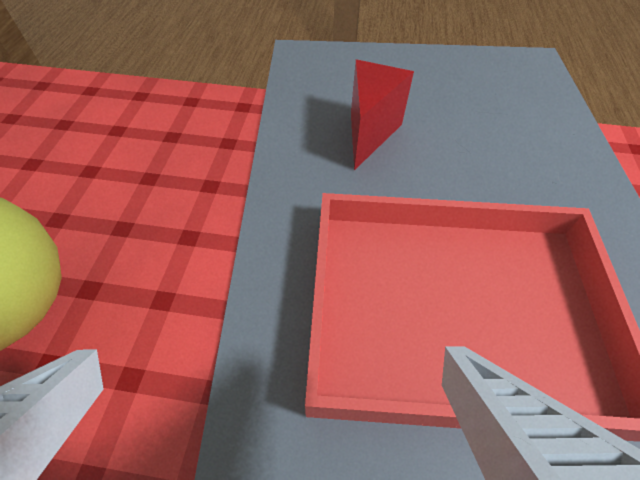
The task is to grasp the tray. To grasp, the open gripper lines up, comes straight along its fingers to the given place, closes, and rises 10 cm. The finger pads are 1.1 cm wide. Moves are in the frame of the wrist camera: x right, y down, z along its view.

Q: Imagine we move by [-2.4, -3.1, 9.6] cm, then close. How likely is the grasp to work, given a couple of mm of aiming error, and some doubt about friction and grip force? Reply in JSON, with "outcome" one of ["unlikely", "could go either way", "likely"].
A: {"outcome": "likely"}

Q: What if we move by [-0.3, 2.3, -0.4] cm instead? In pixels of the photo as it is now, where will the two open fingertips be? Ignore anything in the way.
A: [78, 470] and [435, 465]

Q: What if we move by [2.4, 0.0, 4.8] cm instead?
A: [238, 326] and [468, 324]
